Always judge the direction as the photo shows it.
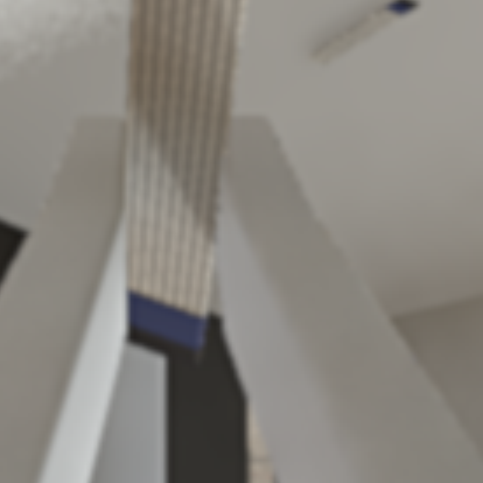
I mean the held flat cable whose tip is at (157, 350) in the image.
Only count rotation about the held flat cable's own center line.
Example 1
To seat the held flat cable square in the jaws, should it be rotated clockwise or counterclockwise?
Counterclockwise
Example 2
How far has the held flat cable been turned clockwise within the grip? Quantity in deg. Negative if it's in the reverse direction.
23
